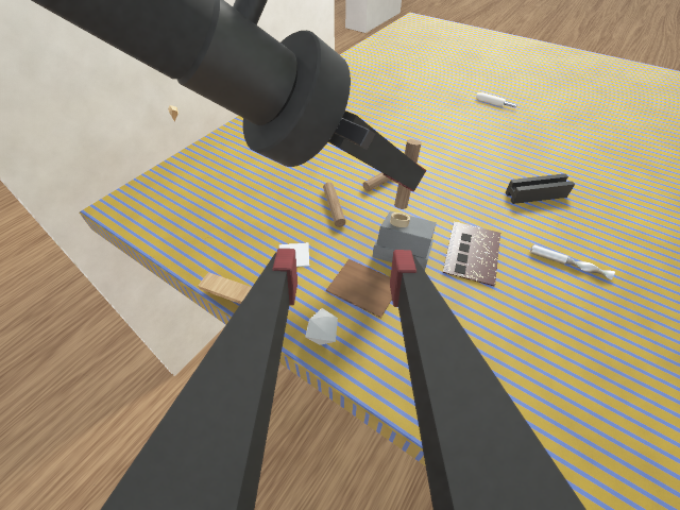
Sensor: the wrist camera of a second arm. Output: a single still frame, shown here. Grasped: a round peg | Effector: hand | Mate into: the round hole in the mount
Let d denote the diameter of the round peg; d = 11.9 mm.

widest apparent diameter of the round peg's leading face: 13 px
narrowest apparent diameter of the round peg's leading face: 6 px
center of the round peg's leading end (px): (400, 205)
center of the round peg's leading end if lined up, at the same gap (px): (403, 205)
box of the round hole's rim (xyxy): [393, 213, 407, 219]
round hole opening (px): (400, 216)
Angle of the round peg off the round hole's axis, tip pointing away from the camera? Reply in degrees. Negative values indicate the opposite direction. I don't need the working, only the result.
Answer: +7
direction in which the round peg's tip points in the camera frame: [-0.08, 0.79, 0.61]
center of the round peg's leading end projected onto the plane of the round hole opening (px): (398, 217)
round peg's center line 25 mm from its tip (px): (406, 180)
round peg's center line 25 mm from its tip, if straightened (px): (406, 179)
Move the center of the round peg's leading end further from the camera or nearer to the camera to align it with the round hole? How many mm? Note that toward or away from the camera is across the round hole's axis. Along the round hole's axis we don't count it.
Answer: Can't tell exactly from this view: probably between 4.0 mm nearer and 7.0 mm further. A closer look or another angle would help.
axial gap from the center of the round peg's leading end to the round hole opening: 11.3 mm
